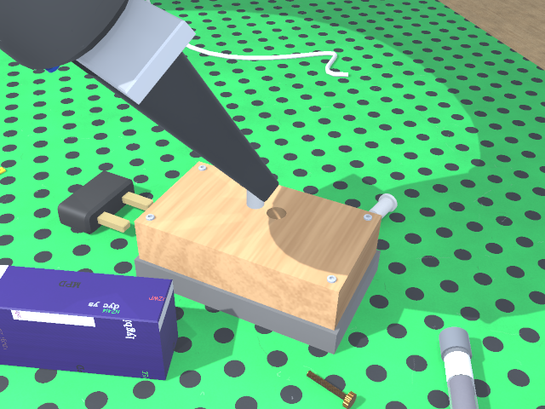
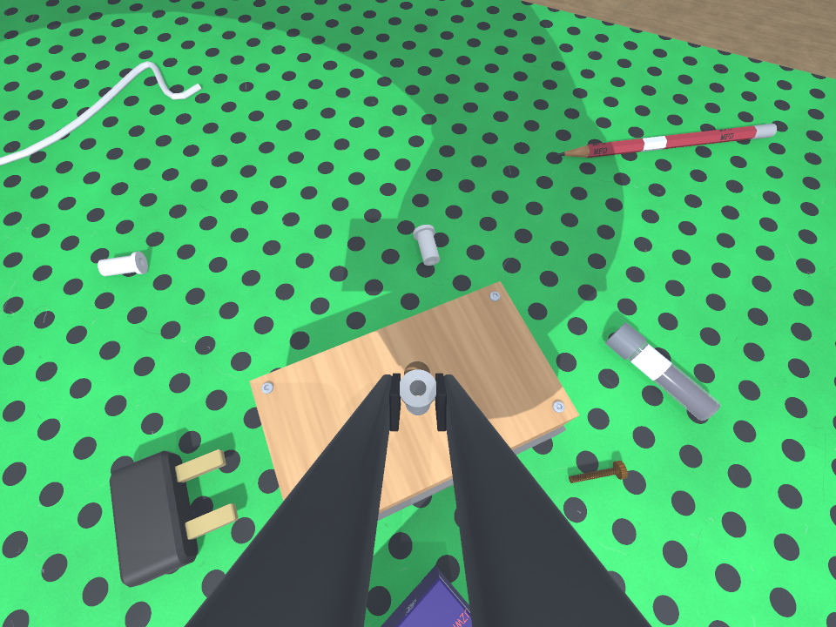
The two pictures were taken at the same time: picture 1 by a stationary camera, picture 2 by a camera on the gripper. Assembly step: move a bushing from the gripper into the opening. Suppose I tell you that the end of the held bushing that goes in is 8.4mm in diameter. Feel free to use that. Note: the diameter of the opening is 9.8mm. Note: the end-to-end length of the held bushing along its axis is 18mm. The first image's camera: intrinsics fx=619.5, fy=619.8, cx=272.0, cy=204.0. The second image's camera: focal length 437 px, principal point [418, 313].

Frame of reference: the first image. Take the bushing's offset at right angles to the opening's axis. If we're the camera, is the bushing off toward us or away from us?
toward us
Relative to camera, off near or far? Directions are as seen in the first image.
Near
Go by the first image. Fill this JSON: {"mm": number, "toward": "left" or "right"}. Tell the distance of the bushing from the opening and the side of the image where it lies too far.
{"mm": 10, "toward": "left"}
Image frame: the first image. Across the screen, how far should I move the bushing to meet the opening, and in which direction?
10 mm to the right
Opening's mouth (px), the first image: [276, 213]
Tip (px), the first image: [255, 203]
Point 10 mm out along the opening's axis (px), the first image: [277, 196]
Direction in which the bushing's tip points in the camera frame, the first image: [-0.02, 0.80, 0.60]
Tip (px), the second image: [417, 402]
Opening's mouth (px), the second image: [417, 373]
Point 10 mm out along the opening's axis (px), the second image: [417, 365]
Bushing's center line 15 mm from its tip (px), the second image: [417, 391]
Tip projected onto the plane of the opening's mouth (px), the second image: [417, 410]
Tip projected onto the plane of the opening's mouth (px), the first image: [255, 224]
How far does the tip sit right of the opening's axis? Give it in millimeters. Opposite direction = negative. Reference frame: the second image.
0
